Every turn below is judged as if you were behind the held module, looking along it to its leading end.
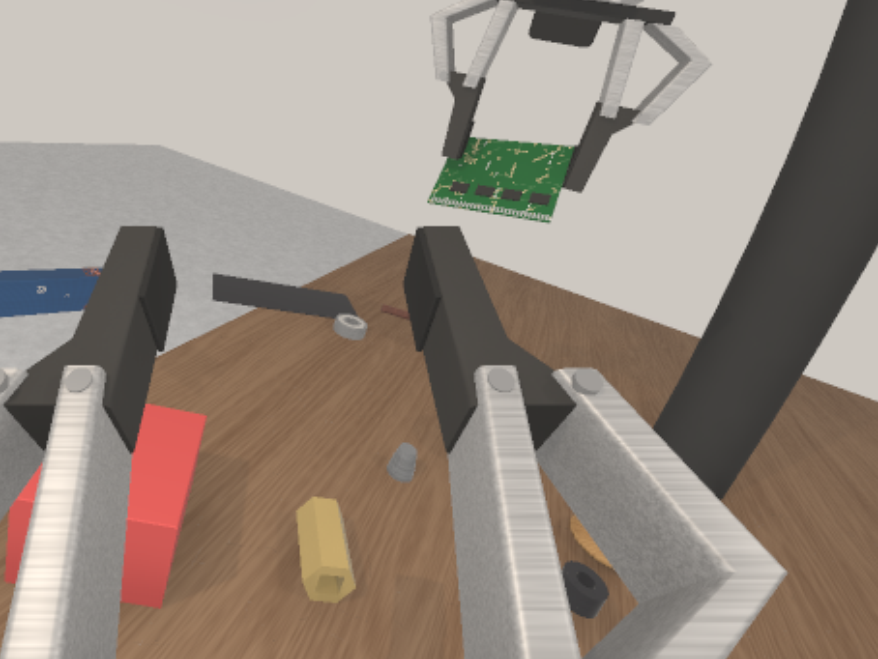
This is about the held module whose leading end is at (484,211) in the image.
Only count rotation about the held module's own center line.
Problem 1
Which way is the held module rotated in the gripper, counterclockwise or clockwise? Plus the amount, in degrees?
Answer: Clockwise, 13 deg
